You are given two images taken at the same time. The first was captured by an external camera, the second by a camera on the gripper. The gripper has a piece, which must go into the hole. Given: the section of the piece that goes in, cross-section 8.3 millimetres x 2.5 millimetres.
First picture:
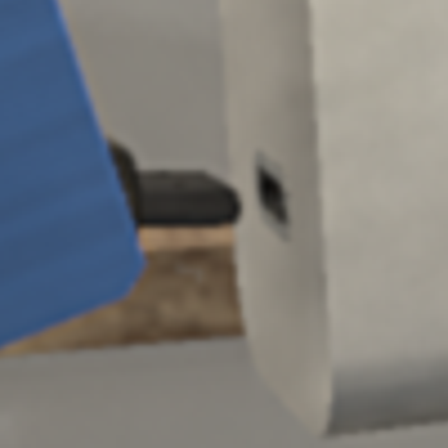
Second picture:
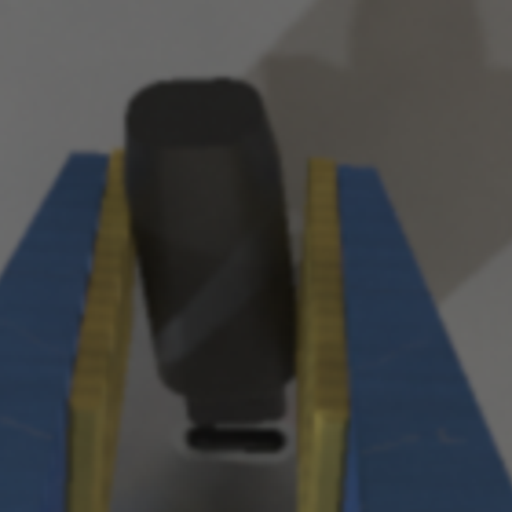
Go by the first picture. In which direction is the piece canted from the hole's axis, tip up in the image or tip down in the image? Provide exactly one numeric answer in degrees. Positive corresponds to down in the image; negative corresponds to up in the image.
5
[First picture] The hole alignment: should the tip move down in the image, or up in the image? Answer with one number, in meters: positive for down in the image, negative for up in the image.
0.000
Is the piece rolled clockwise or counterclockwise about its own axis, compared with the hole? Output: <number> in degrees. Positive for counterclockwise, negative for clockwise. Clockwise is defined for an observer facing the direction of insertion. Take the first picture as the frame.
-1
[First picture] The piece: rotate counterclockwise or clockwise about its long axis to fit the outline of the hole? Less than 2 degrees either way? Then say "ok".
ok
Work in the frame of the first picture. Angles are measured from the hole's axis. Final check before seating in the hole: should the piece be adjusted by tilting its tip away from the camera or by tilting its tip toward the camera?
It should be adjusted by tilting its tip 9° toward the camera.
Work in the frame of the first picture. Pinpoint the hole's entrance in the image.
[271, 194]
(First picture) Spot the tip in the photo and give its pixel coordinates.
[220, 198]
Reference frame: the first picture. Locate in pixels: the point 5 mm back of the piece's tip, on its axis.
[144, 199]
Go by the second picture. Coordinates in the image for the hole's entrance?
[235, 439]
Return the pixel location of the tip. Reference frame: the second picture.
[237, 413]
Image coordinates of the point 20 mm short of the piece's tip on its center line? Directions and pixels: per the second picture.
[214, 255]
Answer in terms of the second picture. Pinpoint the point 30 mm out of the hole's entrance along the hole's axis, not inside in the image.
[253, 166]
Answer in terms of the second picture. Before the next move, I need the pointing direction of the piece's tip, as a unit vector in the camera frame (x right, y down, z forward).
[0.06, 0.76, 0.65]
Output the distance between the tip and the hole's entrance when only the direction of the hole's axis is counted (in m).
0.003
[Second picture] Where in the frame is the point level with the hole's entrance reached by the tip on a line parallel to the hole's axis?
[235, 440]
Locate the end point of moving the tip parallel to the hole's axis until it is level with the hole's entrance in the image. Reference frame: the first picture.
[271, 192]
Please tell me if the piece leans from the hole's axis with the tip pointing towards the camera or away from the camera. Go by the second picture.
Away
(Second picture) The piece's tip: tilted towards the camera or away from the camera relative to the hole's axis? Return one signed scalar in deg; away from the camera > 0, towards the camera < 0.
7
